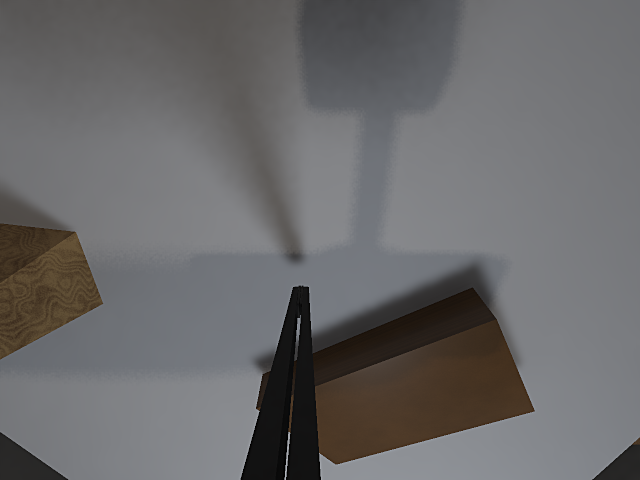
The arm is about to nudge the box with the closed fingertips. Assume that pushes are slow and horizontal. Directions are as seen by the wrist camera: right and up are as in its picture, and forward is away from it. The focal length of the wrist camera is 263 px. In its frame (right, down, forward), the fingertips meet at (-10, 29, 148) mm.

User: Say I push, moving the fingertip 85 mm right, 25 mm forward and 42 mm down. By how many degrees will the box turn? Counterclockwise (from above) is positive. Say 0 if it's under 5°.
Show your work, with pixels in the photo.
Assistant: The push goes from (301, 292) to (433, 348).
In the photo, it goes mostly right.
The center of mass is at (392, 391). Projected to the push's height, it's at (393, 395).
The push's line passes above the center of mass.
Pushing right, above the center of mass, turns it clockwise.
Answer: -15
